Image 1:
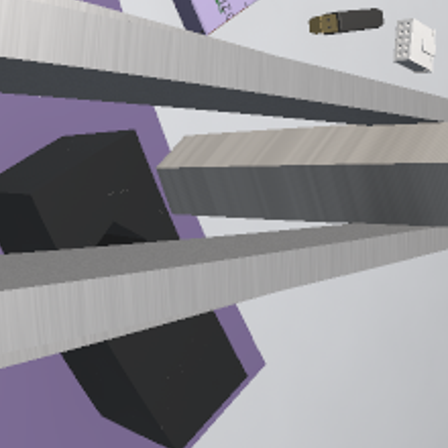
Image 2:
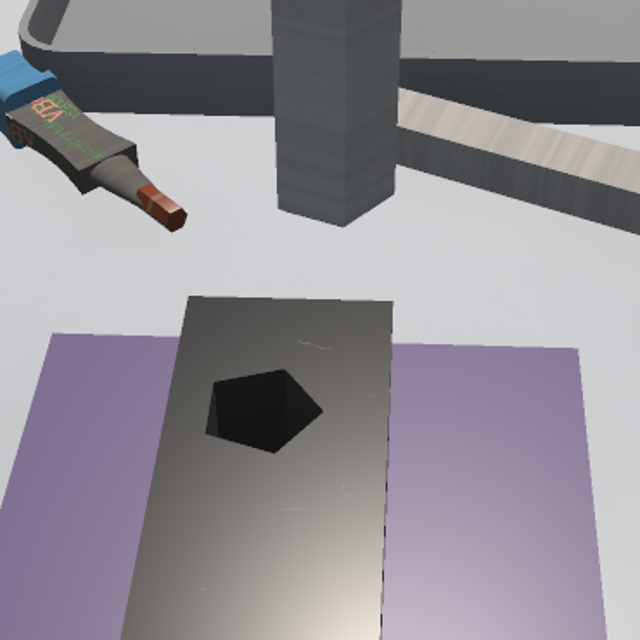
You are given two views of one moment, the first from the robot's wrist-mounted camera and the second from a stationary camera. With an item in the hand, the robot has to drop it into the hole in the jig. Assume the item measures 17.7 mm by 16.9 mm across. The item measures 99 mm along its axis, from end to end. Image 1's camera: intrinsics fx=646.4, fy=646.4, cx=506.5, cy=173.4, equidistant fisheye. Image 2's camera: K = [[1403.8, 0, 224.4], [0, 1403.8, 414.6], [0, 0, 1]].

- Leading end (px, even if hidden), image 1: [184, 177]
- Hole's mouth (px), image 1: [120, 259]
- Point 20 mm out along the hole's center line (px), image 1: [164, 267]
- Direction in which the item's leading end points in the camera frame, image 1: [-0.92, 0.01, 0.39]
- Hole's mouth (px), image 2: [260, 409]
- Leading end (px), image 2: [332, 196]
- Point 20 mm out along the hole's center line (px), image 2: [254, 312]
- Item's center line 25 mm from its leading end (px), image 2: [332, 48]
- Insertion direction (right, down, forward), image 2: [0.06, 0.71, 0.70]
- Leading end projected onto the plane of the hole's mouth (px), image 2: [333, 334]
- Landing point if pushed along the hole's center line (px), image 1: [121, 176]
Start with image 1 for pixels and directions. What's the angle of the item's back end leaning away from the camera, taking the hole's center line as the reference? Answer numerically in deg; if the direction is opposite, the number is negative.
0.2
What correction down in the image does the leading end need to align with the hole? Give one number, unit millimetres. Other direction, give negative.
21
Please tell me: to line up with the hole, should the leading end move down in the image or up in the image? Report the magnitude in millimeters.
Down, 21 mm
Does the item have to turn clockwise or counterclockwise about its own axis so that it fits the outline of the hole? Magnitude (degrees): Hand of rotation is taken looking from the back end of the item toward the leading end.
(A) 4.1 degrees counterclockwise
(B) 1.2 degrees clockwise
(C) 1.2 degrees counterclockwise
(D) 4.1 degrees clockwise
A
